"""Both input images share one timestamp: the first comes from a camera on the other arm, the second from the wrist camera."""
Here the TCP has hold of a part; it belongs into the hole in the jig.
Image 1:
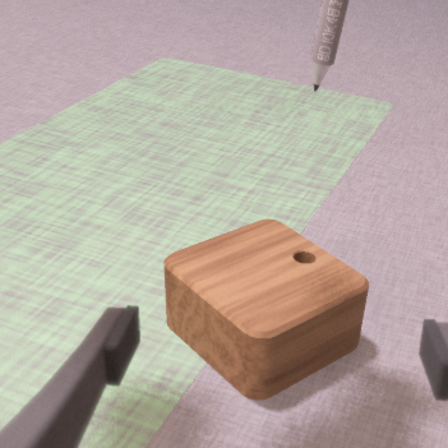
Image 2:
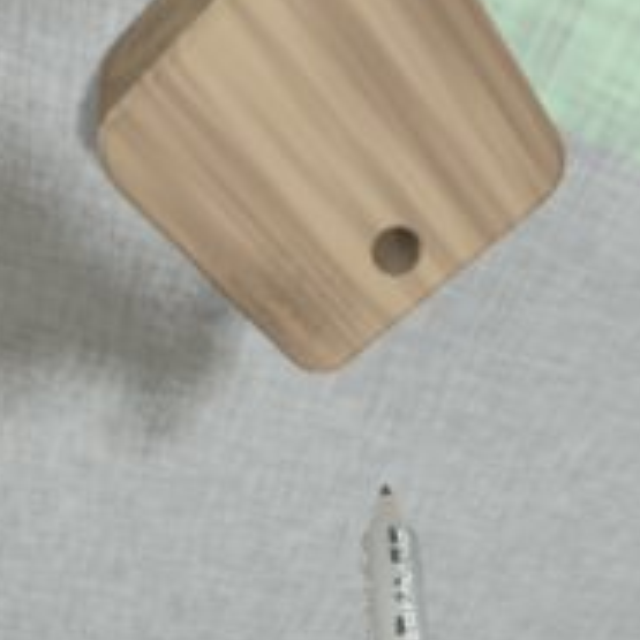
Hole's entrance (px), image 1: (304,256)
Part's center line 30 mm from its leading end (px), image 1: (334,6)
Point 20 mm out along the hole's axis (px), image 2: (414,302)
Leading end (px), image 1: (315,90)
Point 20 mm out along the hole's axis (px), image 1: (308,218)
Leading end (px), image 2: (385,486)
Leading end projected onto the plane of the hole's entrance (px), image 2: (320,235)
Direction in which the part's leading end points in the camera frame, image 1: [-0.19, 0.71, 0.68]
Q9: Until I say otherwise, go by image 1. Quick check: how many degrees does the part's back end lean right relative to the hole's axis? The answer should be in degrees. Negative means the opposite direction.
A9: 6.8
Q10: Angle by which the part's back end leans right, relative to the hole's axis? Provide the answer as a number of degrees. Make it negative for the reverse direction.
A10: 6.8
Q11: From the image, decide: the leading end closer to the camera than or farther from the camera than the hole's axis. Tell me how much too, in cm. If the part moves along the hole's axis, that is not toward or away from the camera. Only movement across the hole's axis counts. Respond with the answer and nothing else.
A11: Closer, 1.6 cm
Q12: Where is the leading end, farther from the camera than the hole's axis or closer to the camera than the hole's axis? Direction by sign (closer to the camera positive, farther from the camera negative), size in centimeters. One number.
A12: 1.6
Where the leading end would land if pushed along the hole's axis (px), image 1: (297,276)
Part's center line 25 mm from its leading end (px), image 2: (395,613)
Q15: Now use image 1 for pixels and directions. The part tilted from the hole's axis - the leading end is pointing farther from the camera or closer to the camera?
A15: Farther
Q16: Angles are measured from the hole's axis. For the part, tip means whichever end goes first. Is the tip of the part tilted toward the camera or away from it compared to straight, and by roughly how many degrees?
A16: Away from the camera, 5.2°
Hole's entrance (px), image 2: (397,253)
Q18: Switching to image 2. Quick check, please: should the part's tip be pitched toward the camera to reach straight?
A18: No
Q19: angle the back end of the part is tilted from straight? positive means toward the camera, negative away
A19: -4.3°
